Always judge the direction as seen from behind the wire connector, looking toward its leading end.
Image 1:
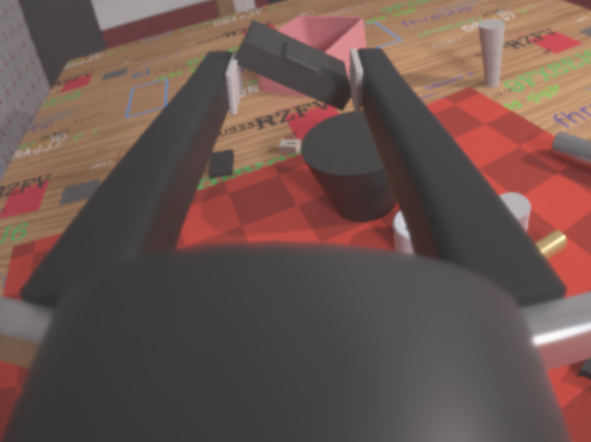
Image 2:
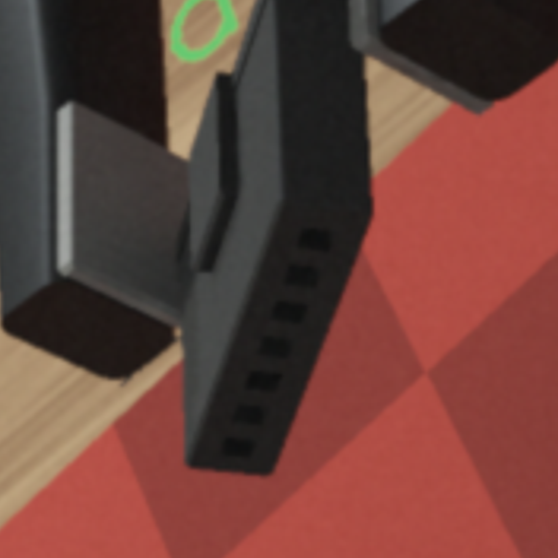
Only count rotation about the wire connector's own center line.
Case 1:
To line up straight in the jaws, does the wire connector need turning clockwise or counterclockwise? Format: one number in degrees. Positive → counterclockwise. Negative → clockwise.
28
